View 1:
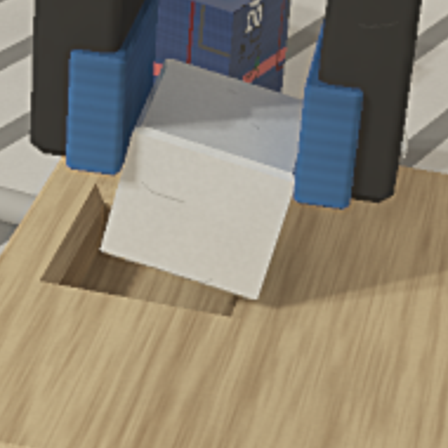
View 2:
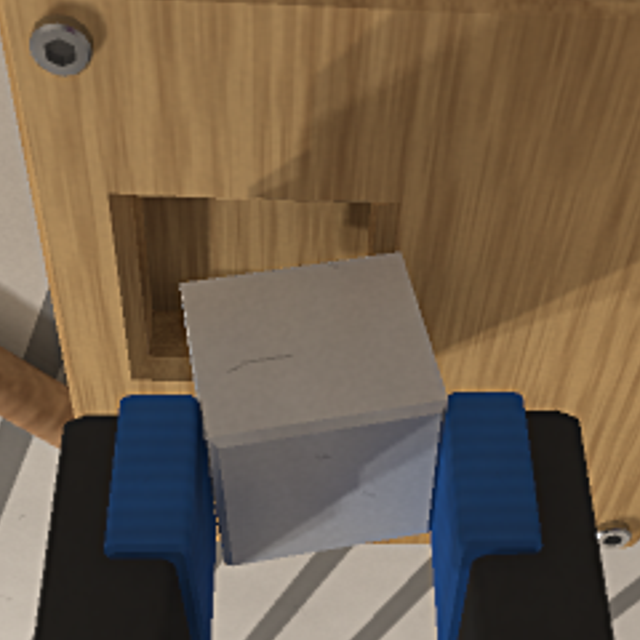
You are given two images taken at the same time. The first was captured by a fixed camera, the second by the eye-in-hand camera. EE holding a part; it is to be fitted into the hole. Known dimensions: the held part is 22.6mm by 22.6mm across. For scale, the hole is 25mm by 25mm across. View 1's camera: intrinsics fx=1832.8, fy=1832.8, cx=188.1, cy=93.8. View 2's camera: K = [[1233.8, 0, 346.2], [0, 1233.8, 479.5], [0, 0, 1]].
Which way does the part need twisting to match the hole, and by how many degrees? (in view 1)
Clockwise, 3°

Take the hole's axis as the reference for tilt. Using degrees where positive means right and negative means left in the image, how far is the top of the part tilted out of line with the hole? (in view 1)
10°

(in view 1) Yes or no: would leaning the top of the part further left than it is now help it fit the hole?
yes

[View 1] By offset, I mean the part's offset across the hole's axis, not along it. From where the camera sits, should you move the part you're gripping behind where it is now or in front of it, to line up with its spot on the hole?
Behind

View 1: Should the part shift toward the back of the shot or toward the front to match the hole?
Toward the back

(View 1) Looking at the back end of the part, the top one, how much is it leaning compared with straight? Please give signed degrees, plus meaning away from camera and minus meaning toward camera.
-2°

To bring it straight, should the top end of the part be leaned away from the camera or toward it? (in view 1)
Lean it 2 degrees away from the camera.
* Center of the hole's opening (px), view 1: (164, 247)
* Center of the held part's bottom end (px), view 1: (191, 237)
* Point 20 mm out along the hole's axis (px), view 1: (173, 125)
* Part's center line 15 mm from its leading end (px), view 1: (218, 150)
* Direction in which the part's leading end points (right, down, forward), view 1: [-0.25, 0.85, 0.47]
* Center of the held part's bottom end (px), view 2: (293, 335)
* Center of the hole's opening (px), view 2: (255, 298)
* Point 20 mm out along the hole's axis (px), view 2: (250, 447)
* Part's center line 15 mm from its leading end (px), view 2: (319, 445)
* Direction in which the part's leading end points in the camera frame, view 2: [-0.20, -0.81, 0.55]
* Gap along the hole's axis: 3.6 mm
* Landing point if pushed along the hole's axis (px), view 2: (293, 311)
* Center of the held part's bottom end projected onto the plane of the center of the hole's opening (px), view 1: (189, 258)

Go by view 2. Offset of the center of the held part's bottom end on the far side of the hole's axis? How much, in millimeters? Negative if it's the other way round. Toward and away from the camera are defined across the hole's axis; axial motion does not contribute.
1.9
